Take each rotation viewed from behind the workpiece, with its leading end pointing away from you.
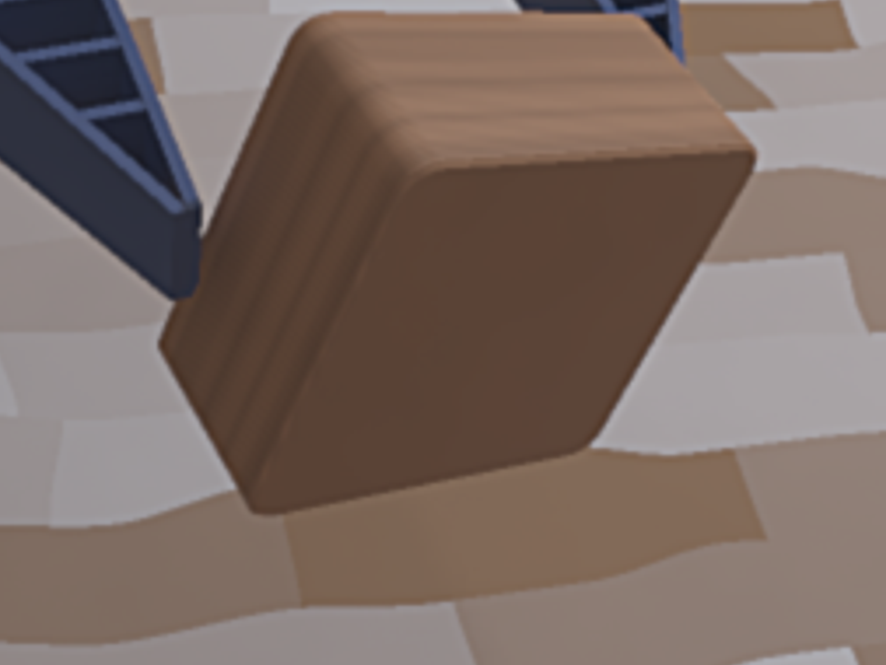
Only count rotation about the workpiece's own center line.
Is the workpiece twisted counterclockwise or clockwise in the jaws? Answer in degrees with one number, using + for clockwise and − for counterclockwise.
-17.7
